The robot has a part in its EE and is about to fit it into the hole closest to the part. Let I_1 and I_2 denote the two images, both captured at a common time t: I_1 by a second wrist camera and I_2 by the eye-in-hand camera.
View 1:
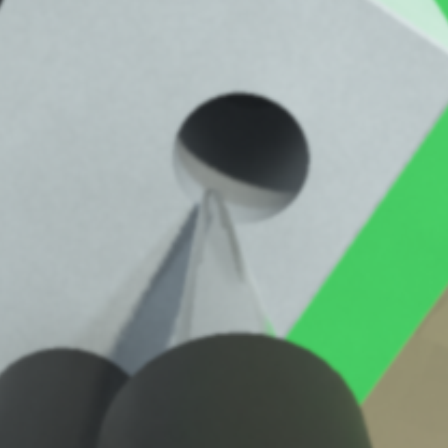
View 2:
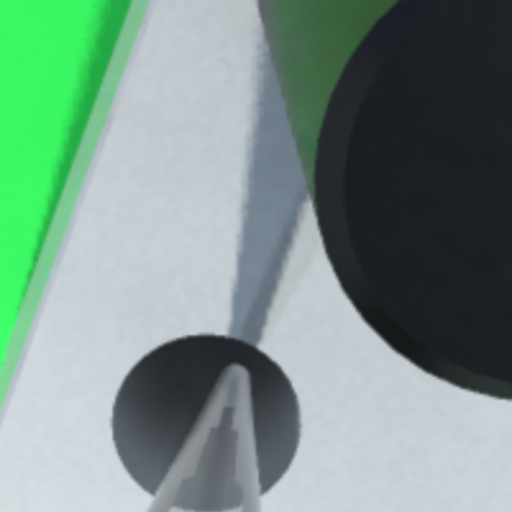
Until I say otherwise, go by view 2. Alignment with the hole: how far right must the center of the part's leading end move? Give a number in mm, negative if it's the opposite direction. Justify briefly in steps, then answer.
Tip at (235, 378), hole at (206, 424)
Gap along the axis ≈ 1.7 mm
Pushed straight in, it lands at (234, 371)
Its miss has a component of 31.3 px right
Scale that way ≈ 13.76 px/mm
Offset = 31.3 / 13.76 = 2.3 mm
Answer: -2.3
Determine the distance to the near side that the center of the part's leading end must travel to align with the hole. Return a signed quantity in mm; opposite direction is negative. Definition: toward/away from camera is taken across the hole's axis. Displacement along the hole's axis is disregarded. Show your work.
View 2: tip at (235, 378), hole at (206, 424)
View 1: tip at (212, 198), hole at (241, 159)
Let g be the gap along the axis, d the offset away from view 2's camera, and s the offset to the right in view 2
s ≈ 2.3 mm
In view 2 it looks -3.2 mm out along the axis: 0.34 g + 0.94 d - 0.02 s = -3.2
In view 1 it looks 4.3 mm out along the axis: 0.28 g - 0.96 d - 0.03 s = 4.3
Solving: g = 1.8 mm, d = -4.0 mm
Answer: -4.0
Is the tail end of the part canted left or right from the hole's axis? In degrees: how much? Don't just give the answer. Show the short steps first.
Tip at (235, 378)
20 mm back along its center line: (214, 479)
If it were straight, that would be at (243, 483)
The difference has a component of 29.0 px left
At about 16.33 px/mm, that's 29.0 / 16.33 = 1.8 mm
Its tail end leans asin(1.8 / 20) = 5° that way, so its tip points right
Answer: left, 5 deg
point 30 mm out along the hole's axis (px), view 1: (227, 264)
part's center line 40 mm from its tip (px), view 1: (228, 383)
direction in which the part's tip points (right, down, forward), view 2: [0.16, -0.26, 0.95]
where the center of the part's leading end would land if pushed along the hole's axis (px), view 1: (213, 192)
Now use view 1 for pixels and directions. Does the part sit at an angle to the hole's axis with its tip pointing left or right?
left
